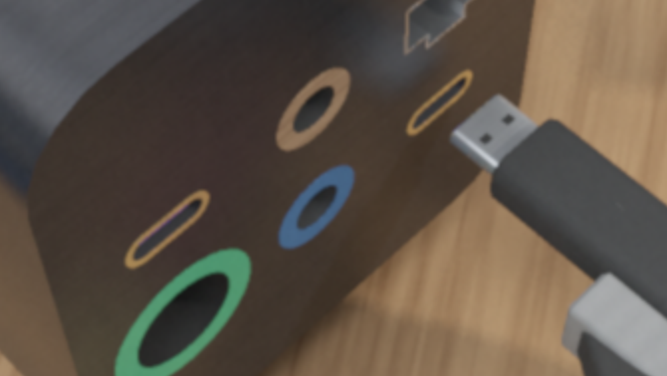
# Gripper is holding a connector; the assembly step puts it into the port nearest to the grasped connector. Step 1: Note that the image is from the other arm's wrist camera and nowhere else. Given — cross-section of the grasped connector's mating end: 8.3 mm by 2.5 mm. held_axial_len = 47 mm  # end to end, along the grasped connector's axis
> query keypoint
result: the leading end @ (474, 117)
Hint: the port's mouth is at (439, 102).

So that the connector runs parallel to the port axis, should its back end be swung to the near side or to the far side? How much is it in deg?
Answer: 0°
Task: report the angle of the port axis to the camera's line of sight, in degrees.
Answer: 69
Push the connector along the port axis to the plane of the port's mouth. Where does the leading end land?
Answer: (447, 95)
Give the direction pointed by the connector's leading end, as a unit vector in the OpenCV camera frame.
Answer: [-0.68, -0.58, 0.44]
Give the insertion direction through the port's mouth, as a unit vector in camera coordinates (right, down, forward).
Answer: [-0.68, -0.58, 0.44]
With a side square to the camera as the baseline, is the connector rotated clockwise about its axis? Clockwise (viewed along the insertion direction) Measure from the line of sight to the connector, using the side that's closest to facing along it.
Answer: yes
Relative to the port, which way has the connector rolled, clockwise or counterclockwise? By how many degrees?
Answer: 1° clockwise
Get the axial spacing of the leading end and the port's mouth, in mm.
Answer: 4.1
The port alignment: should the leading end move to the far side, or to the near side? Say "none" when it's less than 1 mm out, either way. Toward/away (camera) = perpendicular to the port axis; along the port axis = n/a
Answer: none
